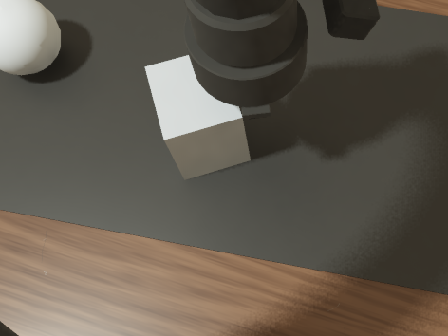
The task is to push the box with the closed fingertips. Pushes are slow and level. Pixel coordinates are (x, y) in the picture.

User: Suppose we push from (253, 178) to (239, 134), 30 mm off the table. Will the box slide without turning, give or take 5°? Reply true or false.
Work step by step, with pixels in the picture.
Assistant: In the picture, it goes mostly up.
The center of mass is at (201, 116). Projected to the push's height, it's at (202, 122).
The push's line passes right of the center of mass.
Pushing up, right of the center of mass, turns it counterclockwise.
Answer: false
